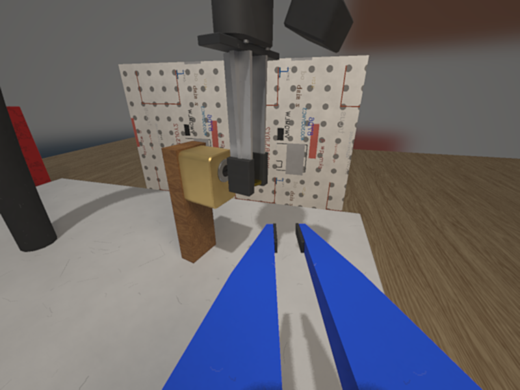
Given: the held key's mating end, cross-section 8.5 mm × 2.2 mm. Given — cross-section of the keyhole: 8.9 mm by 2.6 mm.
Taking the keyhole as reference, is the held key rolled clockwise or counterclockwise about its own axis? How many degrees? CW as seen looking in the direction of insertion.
Hard to tell from this view: probably between 56.0° clockwise and 2.0° clockwise. A closer look or another angle would help.
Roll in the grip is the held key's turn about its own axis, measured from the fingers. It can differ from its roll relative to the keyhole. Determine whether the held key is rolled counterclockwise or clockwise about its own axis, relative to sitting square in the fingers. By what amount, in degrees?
Unclear from this view: somewhere between 52.0° clockwise and 2.0° counterclockwise. A closer look or another angle would help.
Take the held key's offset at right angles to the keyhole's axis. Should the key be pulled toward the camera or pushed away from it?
pushed
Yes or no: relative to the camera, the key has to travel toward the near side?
No
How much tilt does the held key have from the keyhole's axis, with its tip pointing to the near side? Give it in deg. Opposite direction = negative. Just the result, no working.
0.0
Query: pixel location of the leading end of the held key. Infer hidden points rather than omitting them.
x=228, y=177
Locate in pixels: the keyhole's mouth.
x=226, y=170
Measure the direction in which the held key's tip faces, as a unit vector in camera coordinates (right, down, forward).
[-0.88, -0.20, 0.44]
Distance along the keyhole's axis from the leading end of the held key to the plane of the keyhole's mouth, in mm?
15.2 mm
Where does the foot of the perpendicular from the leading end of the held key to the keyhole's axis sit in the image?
x=236, y=172
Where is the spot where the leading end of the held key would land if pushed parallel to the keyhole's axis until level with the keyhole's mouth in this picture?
x=217, y=175
